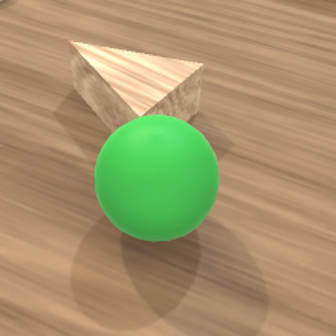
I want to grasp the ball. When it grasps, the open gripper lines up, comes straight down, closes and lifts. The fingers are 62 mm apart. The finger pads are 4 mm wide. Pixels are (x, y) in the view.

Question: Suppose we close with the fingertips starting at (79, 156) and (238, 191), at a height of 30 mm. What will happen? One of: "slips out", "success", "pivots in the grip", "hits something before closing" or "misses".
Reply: success
